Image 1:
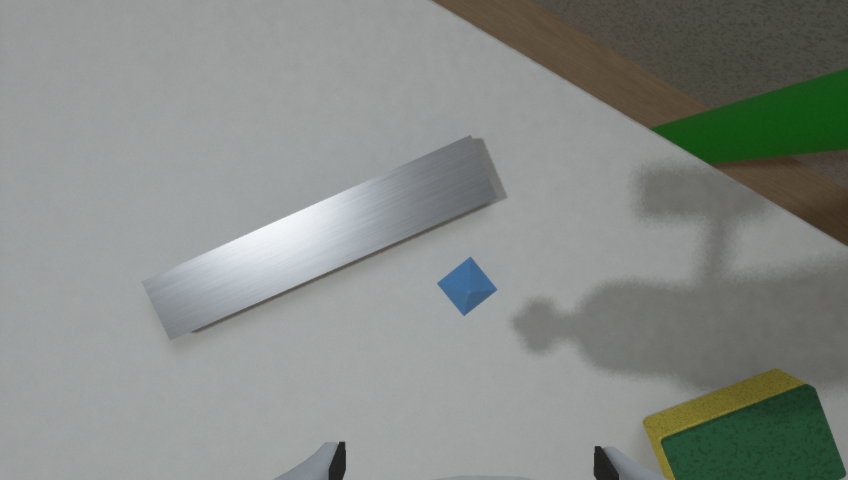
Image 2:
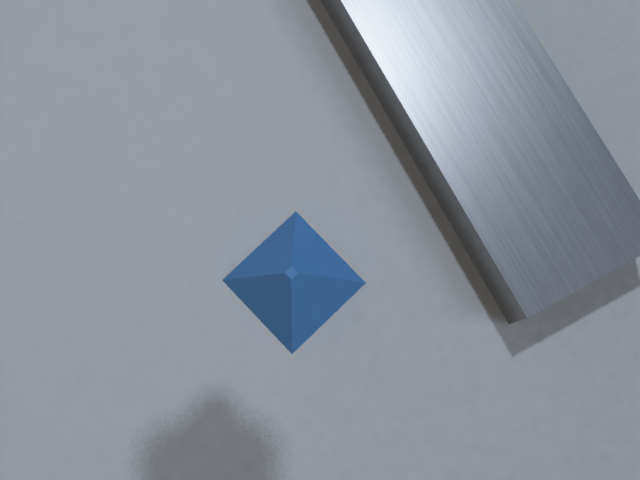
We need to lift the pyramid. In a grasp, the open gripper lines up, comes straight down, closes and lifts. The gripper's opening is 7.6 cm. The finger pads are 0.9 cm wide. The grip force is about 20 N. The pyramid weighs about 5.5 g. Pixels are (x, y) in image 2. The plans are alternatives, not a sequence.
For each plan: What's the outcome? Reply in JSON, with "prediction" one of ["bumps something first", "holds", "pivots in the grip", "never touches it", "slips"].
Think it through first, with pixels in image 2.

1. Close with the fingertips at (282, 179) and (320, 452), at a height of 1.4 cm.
Way in: clear.
The fingers overlap it by 0.5 cm from their tips.
They meet a corner or a slope.
That's too steep for friction to hold.
Answer: {"prediction": "slips"}

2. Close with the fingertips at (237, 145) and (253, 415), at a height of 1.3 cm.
Way in: clear.
Between the pads: nothing. They close 0.1 cm to the side of it.
Answer: {"prediction": "never touches it"}
